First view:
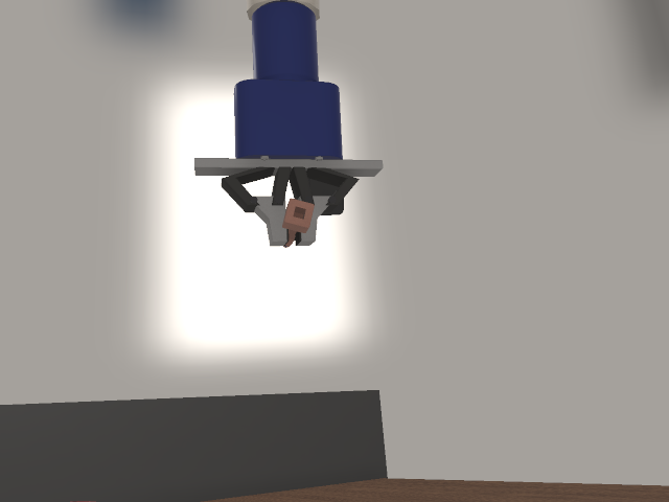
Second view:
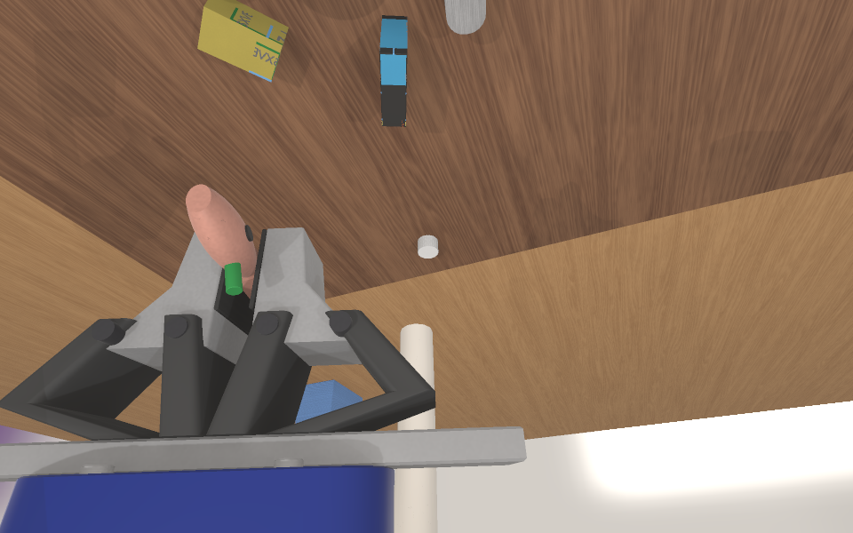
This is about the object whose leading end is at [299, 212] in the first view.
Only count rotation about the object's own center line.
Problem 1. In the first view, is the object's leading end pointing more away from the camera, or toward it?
toward
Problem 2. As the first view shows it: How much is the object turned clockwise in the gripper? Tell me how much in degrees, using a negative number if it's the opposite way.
15.6
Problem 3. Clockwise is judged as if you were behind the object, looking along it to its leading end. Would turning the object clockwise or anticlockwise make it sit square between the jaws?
clockwise
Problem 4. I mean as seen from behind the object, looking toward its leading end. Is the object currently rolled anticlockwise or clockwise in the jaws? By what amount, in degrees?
anticlockwise, 15.6°
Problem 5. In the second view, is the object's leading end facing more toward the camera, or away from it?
away
